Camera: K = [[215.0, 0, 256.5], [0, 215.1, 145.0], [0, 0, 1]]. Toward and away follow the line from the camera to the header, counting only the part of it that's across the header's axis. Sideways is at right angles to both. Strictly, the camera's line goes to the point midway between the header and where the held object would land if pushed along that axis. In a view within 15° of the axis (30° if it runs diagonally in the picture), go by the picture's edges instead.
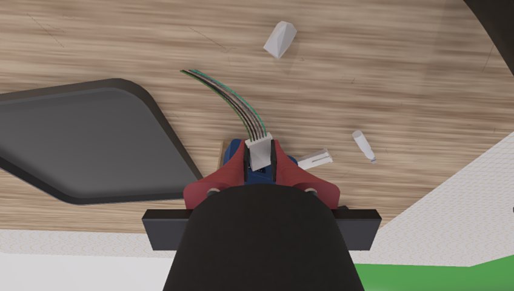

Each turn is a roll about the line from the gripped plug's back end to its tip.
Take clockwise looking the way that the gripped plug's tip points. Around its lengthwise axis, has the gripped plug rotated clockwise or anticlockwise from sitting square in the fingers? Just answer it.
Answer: Anticlockwise
